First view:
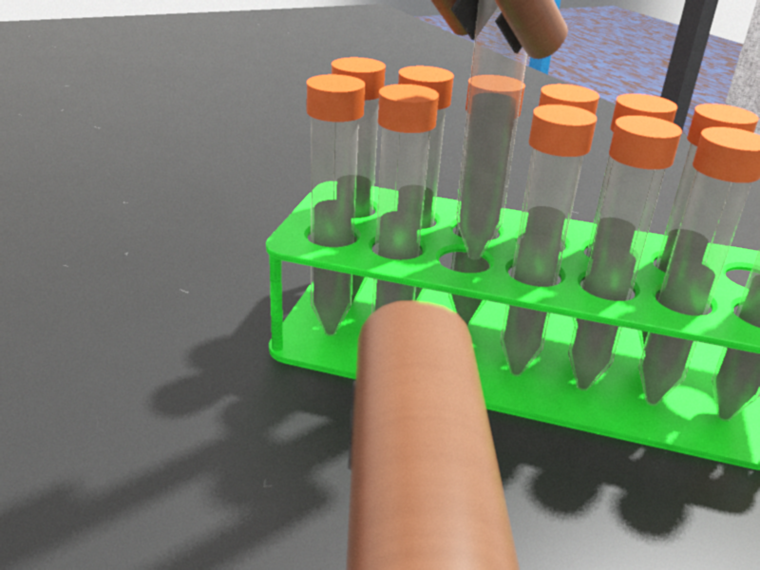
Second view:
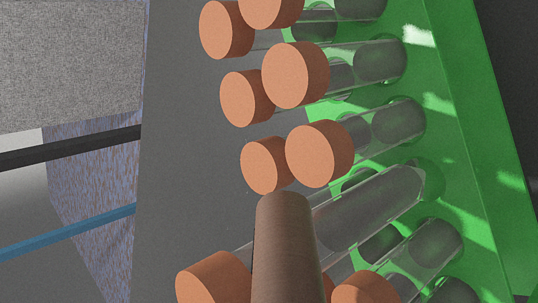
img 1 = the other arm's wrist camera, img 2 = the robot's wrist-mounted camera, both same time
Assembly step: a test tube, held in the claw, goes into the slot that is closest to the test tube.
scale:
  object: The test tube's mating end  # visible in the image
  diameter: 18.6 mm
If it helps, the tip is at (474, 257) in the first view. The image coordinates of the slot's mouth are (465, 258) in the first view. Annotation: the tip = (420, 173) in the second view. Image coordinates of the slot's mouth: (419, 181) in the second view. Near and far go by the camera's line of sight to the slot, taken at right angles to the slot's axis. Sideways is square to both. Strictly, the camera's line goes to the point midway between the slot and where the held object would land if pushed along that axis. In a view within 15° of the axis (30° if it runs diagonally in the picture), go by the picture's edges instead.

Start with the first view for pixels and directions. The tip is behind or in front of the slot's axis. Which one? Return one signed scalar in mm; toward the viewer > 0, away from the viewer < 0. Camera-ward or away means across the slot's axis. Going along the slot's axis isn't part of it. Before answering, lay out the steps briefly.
The first view: tip at (474, 257), slot at (465, 258)
The second view: tip at (420, 173), slot at (419, 181)
Let g be the gap along the axis, d the offset away from the first view's camera, and s the offset to the right in the first view
s ≈ 3.8 mm
In the first view it looks 1.0 mm out along the axis: 0.88 g + 0.48 d = 1.0
In the second view it looks -2.5 mm out along the axis: 0.53 g + 0.82 d - 0.24 s = -2.5
Solving: g = 3.4 mm, d = -4.1 mm
=> 4.1
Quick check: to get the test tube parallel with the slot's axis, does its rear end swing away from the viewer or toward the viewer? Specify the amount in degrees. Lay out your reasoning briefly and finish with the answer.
If it were straight, the test tube would be seen about 61° from end-on
It's seen about 62° from end-on
Its rear end leans 62 - 61 = 1° away from the viewer, so its tip points toward the viewer
=> 1° toward
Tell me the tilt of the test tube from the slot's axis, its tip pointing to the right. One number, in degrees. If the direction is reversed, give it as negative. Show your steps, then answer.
Tip at (474, 257)
50 mm back along its center line: (489, 138)
If it were straight, that would be at (490, 139)
The difference has a component of 1.4 px to the left
At about 2.72 px/mm, that's 1.4 / 2.72 = 0.5 mm
Its rear end leans asin(0.5 / 50) = 1° that way, so its tip points to the right
=> 1
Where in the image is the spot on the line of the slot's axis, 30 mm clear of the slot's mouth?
(473, 191)
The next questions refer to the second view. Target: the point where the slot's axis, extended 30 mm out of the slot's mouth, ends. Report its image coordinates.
(385, 202)
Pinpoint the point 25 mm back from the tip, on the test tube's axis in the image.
(392, 191)
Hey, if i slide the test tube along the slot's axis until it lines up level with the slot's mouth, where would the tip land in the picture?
(424, 171)
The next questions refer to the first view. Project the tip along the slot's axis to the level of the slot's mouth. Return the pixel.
(473, 264)
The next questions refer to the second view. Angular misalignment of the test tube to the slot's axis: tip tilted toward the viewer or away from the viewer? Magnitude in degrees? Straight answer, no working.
1° toward
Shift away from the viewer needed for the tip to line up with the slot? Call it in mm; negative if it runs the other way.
5.0
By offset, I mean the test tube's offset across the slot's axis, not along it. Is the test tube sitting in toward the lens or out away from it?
in
